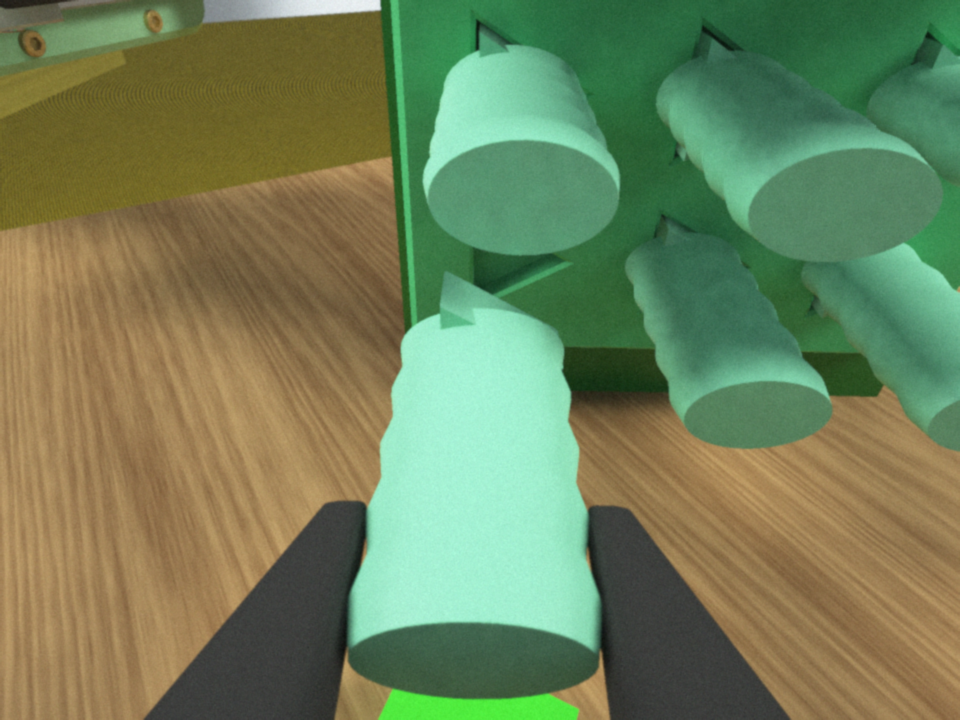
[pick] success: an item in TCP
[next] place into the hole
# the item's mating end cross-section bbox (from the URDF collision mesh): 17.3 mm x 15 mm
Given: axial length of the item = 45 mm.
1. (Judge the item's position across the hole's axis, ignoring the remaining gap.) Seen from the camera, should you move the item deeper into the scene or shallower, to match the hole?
Deeper
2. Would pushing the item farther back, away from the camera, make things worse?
No
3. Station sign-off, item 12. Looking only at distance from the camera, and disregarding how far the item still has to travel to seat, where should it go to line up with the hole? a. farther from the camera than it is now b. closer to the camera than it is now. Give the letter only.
a
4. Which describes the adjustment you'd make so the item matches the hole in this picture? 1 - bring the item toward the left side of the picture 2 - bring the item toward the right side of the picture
2
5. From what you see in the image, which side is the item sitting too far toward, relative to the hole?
The left
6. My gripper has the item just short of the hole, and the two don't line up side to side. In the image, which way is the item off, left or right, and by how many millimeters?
Left, 3.4 mm
